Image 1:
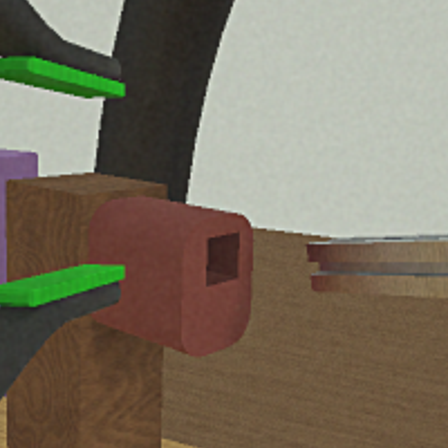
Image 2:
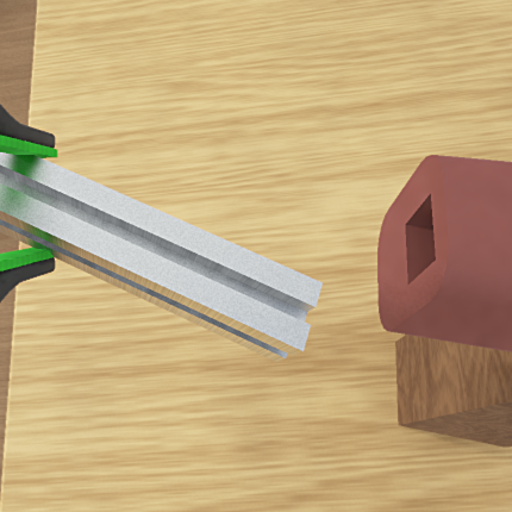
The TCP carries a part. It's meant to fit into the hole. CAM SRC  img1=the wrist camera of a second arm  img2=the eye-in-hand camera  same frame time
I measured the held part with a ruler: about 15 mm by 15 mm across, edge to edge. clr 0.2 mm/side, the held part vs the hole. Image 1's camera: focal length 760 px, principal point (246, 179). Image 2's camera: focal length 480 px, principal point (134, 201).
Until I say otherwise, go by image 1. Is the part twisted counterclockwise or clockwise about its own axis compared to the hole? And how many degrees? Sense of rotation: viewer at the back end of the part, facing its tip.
Counterclockwise, 1 degree
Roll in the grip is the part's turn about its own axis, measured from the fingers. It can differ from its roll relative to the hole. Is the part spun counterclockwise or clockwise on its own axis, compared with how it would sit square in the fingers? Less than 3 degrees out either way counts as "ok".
Counterclockwise
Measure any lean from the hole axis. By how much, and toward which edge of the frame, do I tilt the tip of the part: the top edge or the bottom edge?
8° toward the top edge
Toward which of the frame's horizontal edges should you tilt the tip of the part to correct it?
Toward the top edge
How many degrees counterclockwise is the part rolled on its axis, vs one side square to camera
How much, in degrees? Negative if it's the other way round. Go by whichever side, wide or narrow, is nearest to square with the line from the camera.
10
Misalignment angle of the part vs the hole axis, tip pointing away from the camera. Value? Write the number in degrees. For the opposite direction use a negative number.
16
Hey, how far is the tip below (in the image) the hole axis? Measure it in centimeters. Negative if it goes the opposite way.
-0.57
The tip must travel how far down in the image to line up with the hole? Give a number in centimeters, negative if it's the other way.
0.57
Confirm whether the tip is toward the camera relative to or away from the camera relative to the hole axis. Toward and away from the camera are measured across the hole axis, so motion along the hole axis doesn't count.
Away
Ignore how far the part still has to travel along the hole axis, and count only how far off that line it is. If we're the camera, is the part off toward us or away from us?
away from us
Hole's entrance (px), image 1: (223, 258)
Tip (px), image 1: (326, 263)
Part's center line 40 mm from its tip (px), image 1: (424, 264)
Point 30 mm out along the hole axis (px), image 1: (300, 277)
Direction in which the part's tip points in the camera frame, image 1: [-0.60, 0.09, 0.79]
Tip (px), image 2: (298, 323)
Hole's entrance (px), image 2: (419, 240)
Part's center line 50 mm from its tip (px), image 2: (88, 227)
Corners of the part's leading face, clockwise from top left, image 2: (295, 301), (322, 282), (303, 351), (276, 362)
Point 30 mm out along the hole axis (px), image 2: (278, 222)
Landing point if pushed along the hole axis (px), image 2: (423, 345)
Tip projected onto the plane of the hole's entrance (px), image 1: (267, 251)
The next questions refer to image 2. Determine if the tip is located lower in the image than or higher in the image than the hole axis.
Lower
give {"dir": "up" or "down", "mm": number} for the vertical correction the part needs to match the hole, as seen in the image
{"dir": "up", "mm": 21.6}
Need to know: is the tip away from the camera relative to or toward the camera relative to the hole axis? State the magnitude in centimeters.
Toward, 0.75 cm
